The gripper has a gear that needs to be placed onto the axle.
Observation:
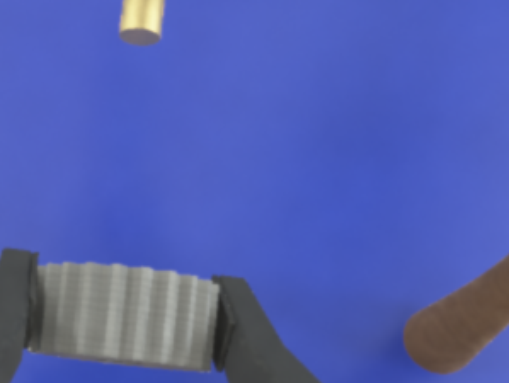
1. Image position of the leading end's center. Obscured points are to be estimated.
[127, 278]
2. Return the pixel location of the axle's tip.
[139, 36]
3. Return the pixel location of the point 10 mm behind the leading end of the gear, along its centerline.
[121, 329]
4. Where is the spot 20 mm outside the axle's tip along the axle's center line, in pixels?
[129, 132]
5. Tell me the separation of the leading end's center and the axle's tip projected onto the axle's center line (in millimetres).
50
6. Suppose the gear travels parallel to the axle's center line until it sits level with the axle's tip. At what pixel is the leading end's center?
[153, 35]
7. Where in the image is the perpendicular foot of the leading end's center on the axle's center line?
[112, 278]
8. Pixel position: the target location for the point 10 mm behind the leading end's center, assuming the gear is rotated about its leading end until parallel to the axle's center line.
[121, 329]
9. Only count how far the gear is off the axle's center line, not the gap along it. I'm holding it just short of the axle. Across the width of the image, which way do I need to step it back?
To the left.
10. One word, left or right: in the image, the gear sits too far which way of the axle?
right
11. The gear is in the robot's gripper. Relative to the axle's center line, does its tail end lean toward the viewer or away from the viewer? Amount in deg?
0.3° away
